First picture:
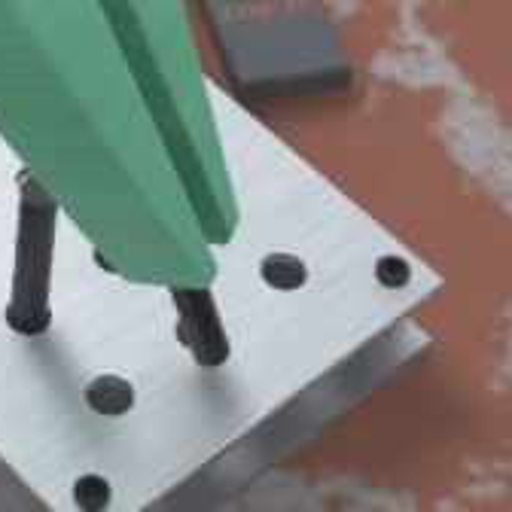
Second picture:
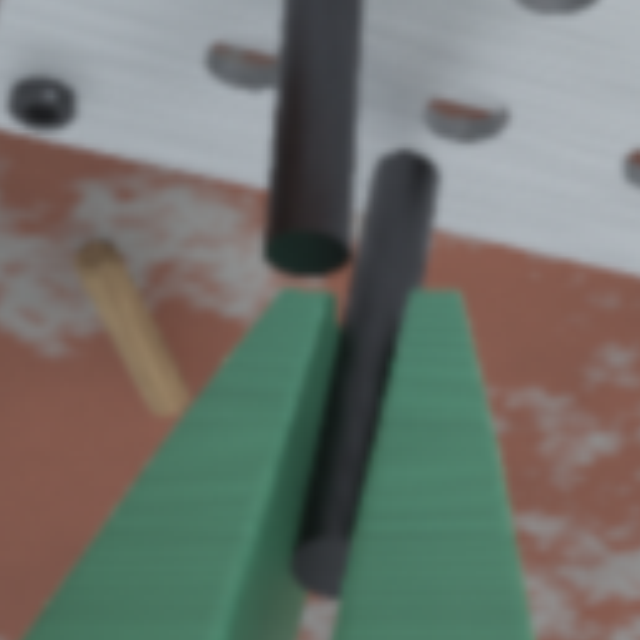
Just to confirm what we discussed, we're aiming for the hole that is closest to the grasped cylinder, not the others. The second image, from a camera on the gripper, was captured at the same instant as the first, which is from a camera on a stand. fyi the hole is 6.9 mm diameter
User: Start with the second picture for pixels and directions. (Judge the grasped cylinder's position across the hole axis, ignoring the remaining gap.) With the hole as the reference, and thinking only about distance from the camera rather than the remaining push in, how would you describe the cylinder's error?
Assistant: Further from the camera than the target
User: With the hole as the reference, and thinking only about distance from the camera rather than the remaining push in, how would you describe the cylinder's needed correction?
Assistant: Closer to the camera
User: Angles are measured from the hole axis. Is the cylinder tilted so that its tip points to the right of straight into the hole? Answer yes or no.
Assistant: yes
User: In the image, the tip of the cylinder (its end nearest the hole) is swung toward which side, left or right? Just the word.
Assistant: right
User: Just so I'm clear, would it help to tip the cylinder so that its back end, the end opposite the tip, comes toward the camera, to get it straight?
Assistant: No
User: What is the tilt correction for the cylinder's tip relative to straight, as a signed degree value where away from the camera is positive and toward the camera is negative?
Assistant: -19°
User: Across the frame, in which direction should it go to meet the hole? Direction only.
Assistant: right
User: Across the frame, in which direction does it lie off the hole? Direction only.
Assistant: left
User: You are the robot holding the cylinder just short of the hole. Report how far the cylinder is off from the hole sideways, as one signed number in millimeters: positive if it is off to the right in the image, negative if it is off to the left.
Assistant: -4.5 mm
